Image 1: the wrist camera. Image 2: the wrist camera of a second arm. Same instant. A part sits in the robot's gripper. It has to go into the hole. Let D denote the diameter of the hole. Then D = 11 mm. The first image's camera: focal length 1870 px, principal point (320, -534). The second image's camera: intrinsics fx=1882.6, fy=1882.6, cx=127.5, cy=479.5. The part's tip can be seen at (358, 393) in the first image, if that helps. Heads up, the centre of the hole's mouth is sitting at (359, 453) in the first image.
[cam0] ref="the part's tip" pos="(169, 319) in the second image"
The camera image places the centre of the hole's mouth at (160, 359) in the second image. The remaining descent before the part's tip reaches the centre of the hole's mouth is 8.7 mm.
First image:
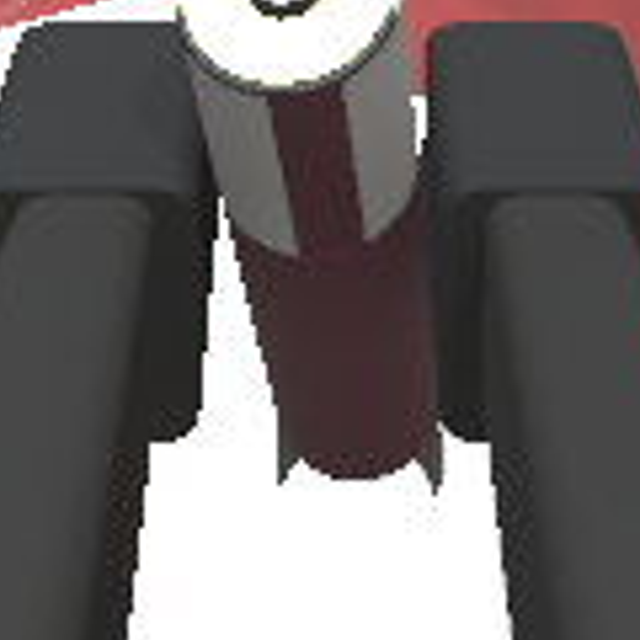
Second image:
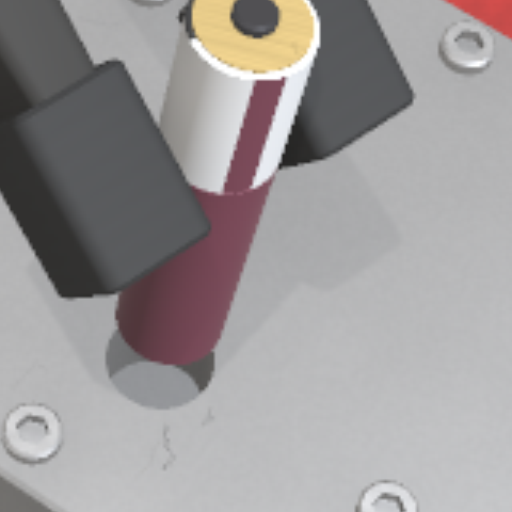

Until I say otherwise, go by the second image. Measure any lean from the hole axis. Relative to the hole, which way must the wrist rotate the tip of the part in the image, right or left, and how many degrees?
Right, 3 degrees
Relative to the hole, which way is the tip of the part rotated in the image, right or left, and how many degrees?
Left, 3 degrees
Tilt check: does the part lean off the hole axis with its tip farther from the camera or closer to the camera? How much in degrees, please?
Closer, 4°
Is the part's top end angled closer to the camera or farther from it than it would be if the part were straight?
It's angled farther from the camera.
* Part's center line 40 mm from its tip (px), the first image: (294, 36)
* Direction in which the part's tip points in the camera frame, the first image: [0.09, 0.75, 0.66]
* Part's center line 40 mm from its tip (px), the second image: (244, 54)
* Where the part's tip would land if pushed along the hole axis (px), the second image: (162, 360)
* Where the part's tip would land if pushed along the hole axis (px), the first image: (357, 450)
